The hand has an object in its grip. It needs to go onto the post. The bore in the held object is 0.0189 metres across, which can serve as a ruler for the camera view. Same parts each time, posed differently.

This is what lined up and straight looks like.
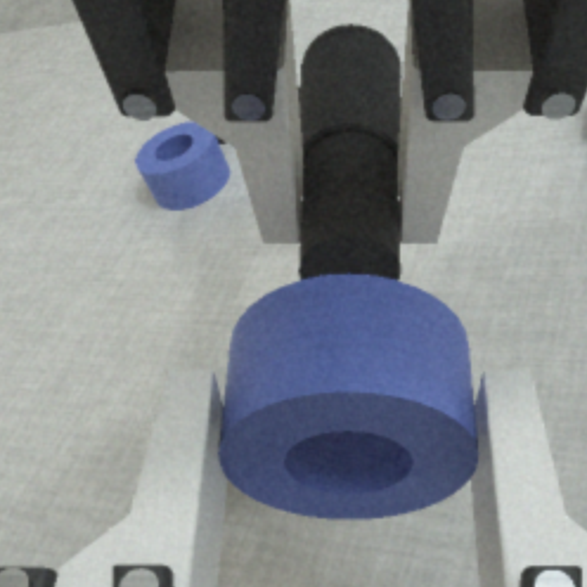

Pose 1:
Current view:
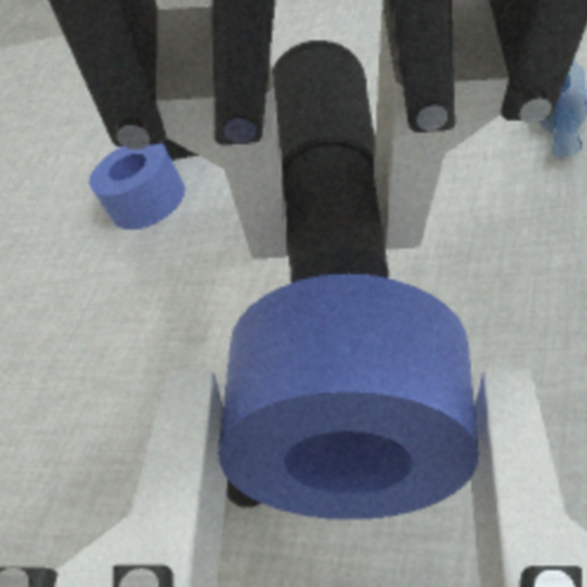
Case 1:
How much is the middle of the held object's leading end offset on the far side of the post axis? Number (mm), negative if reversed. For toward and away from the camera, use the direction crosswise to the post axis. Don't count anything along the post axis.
-3.9
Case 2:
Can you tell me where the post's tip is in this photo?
x=340, y=281
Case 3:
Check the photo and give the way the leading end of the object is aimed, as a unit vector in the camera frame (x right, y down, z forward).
[0.01, -0.85, 0.52]

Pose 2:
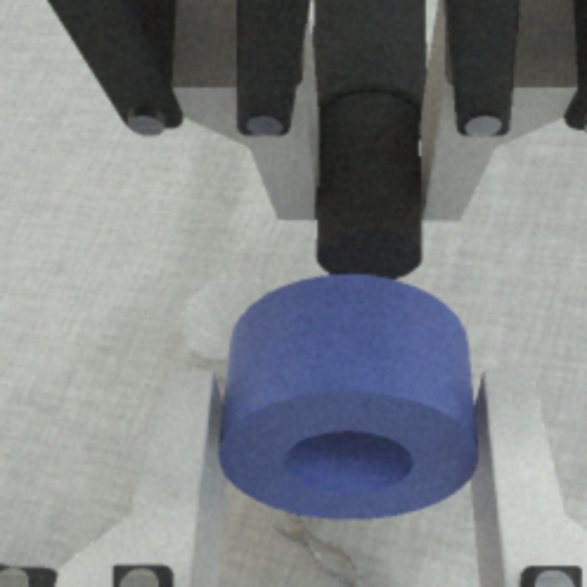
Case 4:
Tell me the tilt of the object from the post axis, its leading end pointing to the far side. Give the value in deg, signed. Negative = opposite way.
14
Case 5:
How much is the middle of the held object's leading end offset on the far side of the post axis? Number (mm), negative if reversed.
1.3
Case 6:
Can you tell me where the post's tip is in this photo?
x=369, y=257
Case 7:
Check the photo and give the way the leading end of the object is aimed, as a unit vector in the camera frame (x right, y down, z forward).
[0.01, -0.85, 0.52]

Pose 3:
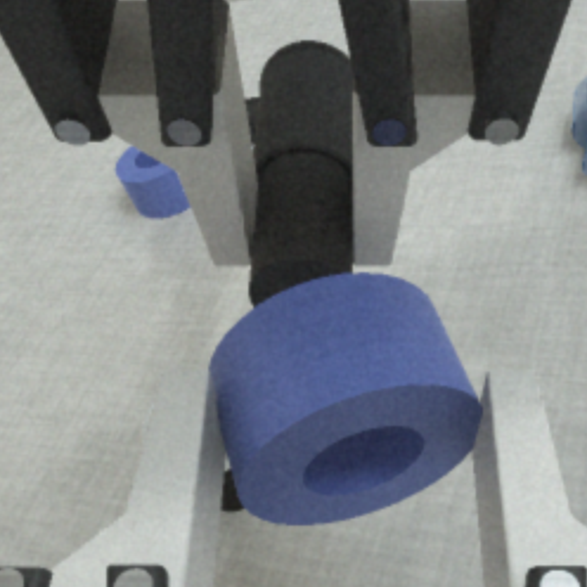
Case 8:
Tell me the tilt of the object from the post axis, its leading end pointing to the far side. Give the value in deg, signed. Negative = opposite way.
0
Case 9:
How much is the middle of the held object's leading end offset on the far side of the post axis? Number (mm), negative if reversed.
-0.6
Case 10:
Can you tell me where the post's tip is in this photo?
x=300, y=295
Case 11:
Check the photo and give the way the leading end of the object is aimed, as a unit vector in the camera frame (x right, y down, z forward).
[-0.30, -0.82, 0.48]

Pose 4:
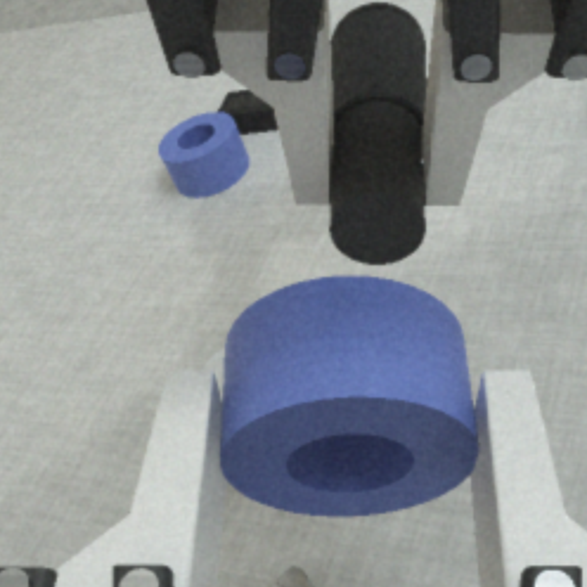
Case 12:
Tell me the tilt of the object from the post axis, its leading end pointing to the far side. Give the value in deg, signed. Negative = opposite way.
-2
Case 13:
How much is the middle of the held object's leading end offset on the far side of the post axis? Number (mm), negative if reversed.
-2.5
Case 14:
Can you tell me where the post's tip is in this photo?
x=377, y=231
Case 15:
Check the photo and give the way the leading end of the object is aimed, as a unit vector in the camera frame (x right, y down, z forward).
[-0.04, -0.87, 0.49]
